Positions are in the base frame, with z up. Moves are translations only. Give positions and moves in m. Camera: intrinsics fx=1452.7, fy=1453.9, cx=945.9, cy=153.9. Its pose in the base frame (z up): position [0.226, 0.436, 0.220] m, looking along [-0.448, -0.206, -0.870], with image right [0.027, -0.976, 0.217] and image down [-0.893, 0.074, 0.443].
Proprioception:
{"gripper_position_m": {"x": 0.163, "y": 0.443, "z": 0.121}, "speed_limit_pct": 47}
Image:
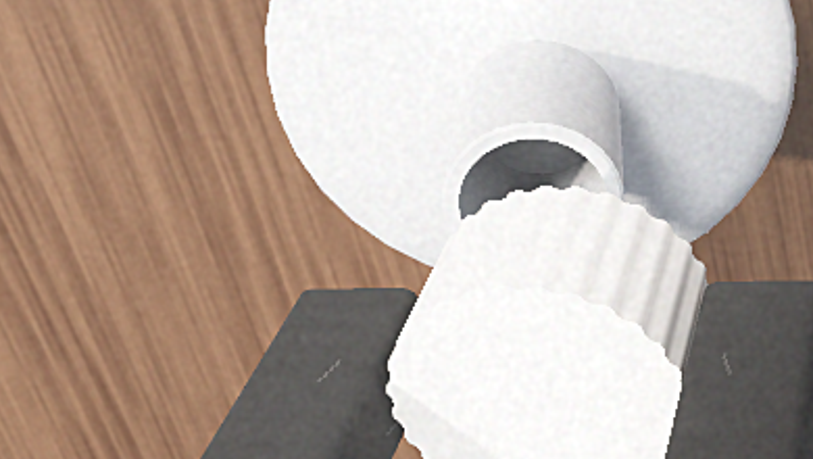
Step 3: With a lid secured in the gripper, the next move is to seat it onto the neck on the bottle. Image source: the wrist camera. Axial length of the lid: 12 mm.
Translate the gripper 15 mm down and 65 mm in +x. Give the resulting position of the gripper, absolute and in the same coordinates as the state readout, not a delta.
{"x": 0.228, "y": 0.443, "z": 0.106}
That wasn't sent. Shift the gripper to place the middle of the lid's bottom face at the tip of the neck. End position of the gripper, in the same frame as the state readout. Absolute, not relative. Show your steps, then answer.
Now at {"x": 0.163, "y": 0.443, "z": 0.121}
Move by {"x": -0.001, "y": 0.004, "z": -0.019}
x: 0.163 - 0.001 = 0.162
y: 0.443 + 0.004 = 0.447
z: 0.121 - 0.019 = 0.102
Final answer: {"x": 0.162, "y": 0.447, "z": 0.102}
